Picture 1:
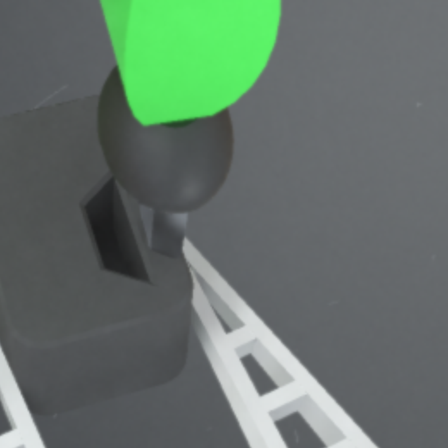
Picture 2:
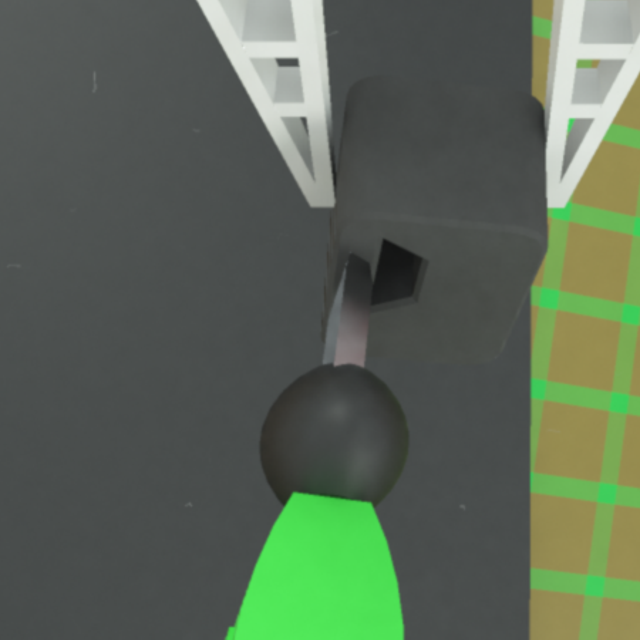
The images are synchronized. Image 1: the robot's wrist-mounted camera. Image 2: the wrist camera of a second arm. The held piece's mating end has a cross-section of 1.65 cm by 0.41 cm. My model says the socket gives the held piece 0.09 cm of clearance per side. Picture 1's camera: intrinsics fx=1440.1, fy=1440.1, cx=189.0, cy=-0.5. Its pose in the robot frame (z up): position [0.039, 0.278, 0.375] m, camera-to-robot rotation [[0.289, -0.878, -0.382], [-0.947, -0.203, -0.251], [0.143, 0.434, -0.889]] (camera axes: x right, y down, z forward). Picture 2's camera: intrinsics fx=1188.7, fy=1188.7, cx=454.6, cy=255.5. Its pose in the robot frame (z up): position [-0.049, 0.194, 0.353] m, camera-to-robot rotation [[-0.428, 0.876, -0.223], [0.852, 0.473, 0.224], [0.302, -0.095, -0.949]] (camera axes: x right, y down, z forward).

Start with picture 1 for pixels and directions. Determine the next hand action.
Twist the held piece 4° anticlockwise, as seen from its back end. Move the held piece 6.4 mm to the left. Then guide it straight in.
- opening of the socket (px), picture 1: [112, 229]
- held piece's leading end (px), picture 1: [154, 227]
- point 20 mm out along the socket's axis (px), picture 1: [113, 155]
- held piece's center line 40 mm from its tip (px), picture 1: [172, 61]
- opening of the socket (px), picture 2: [396, 280]
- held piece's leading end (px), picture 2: [354, 274]
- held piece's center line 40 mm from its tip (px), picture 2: [320, 559]
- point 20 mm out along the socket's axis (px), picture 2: [389, 411]
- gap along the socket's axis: 0.7 mm
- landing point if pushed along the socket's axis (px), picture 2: [354, 269]
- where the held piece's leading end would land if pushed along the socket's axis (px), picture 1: [154, 230]
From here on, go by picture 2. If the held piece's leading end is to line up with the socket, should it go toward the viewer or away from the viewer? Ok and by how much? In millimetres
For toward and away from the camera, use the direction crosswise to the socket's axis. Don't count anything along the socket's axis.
away, 2.4 mm
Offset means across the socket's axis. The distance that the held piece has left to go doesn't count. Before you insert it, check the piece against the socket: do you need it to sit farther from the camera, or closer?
Farther
